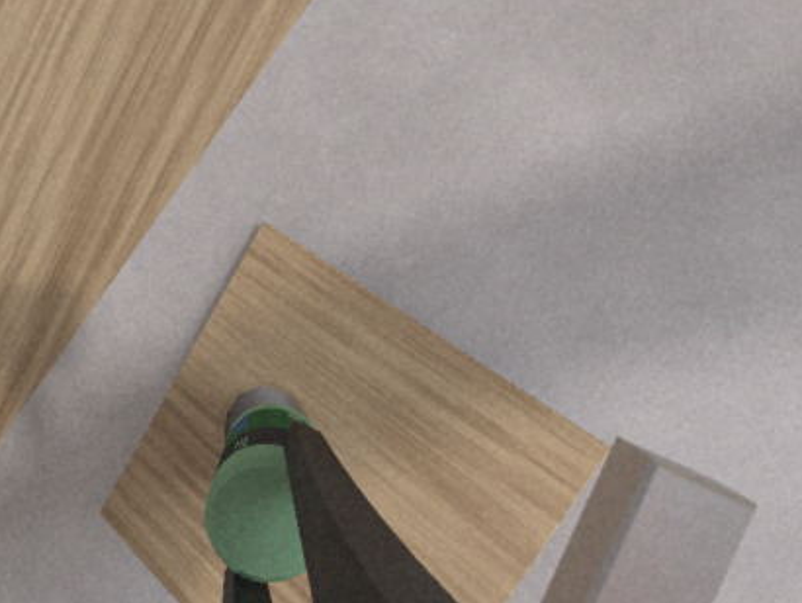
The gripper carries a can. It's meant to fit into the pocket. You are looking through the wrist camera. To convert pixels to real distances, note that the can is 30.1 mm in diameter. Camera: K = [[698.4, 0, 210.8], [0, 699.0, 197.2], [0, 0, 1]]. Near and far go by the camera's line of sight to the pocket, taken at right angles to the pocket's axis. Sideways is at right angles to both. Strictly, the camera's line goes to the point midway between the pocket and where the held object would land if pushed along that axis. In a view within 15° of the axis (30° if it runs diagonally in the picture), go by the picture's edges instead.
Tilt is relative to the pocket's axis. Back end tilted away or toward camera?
toward
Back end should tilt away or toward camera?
away
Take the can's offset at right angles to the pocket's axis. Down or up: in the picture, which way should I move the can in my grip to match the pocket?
up
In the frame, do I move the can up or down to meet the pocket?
up
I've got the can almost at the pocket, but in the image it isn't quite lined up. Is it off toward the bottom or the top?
bottom
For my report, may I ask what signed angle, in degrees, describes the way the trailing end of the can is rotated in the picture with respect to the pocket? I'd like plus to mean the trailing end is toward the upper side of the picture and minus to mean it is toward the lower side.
-15°
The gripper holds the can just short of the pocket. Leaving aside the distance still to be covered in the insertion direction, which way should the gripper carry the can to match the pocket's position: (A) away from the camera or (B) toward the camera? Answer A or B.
A
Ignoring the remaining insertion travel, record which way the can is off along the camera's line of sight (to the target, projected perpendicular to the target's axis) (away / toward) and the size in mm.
Toward, 9 mm
